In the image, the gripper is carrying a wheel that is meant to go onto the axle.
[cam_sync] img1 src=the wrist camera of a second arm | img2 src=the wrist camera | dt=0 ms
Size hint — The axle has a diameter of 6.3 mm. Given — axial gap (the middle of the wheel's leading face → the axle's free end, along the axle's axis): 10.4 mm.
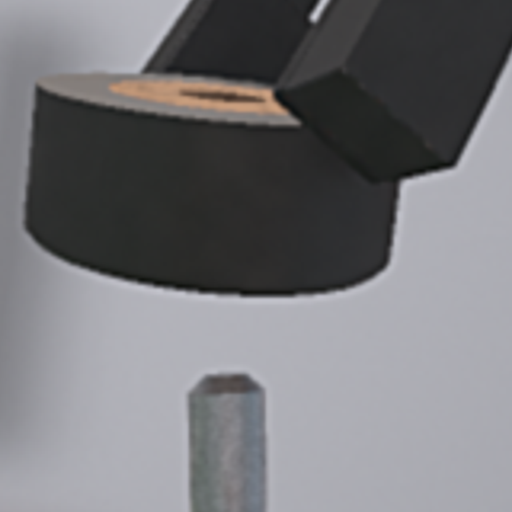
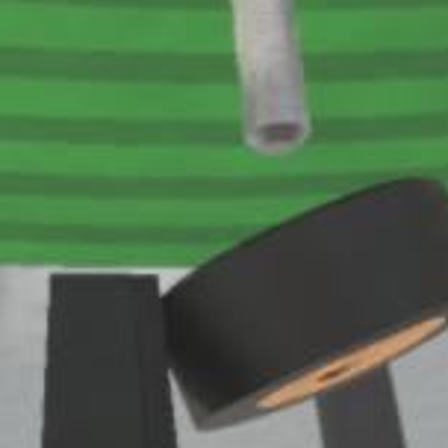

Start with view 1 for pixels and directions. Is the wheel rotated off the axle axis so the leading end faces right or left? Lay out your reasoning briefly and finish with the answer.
Leading end at [206, 246]
10 mm back along its center line: [219, 123]
If it were straight, that would be at [200, 123]
The difference has a component of 19.2 px right
At about 12.44 px/mm, that's 19.2 / 12.44 = 1.5 mm
Its rear end leans asin(1.5 / 10) = 9° that way, so its leading end points left
Final answer: Left

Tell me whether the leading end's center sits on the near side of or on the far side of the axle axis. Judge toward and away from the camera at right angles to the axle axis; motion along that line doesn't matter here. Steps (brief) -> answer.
View 1: leading end at [206, 246], axle at [225, 374]
View 2: leading end at [297, 254], axle at [279, 148]
Let g be the gap along the axis, d the offset away from view 1's camera, and s the offset to the right in view 1
s ≈ -1.2 mm
In view 1 it looks 10.3 mm out along the axis: 1.0 g + 0.06 d = 10.3
In view 2 it looks 0.7 mm across the axis (right is positive): -0.79 d + 0.62 s = 0.7
Solving: g = 10.4 mm, d = -1.8 mm
Final answer: Near side

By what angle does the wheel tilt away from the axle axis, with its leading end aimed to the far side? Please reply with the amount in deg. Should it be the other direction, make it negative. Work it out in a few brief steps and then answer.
If it were straight, the wheel would be seen about 93° from end-on
It's seen about 77° from end-on
Its rear end leans 93 - 77 = 16° to the near side, so its leading end points to the far side
Final answer: 16
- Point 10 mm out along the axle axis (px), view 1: [221, 252]
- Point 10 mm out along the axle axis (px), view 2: [289, 244]
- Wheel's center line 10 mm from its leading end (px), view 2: [342, 345]
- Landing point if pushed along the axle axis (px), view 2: [286, 155]
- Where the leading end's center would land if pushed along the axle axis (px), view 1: [210, 376]

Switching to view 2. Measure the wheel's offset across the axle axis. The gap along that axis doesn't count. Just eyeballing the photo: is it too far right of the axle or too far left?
It's too far right.

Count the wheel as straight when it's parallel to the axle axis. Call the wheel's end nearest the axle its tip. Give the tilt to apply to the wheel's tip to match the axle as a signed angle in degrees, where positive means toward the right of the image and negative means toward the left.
+18°

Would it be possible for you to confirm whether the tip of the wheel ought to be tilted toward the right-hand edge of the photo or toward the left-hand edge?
It ought to be tilted toward the right-hand edge.
